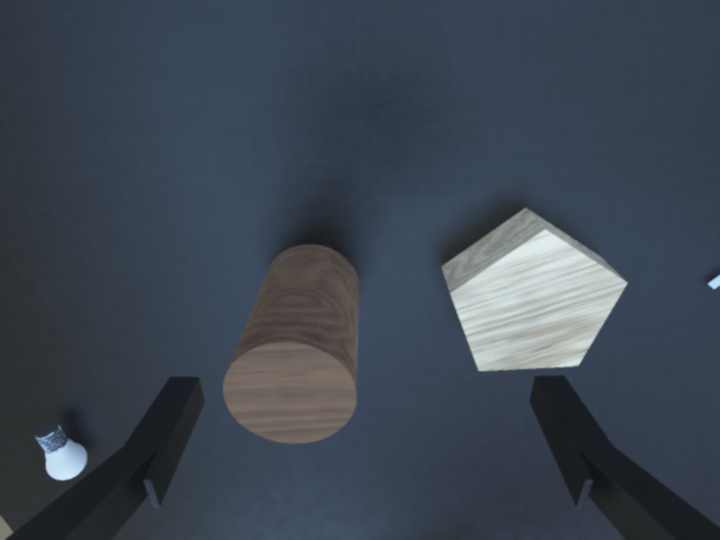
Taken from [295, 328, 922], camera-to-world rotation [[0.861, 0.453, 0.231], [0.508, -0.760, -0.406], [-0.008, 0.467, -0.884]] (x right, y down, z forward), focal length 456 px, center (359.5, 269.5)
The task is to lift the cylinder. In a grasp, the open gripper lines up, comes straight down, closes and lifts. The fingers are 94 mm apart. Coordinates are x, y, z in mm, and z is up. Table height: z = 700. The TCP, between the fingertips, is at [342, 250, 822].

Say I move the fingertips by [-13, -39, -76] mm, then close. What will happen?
It's held firmly, and lifts cleanly.

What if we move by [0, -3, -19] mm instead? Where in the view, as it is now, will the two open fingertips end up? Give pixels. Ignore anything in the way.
[217, 354] and [505, 353]

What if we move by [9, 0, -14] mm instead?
[243, 370] and [539, 369]

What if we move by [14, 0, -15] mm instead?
[257, 374] and [550, 373]

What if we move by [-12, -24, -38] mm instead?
[180, 347] and [430, 346]

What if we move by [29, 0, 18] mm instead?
[284, 478] and [638, 478]

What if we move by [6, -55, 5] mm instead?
[154, 515] and [439, 516]

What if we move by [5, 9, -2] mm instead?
[234, 371] and [565, 370]
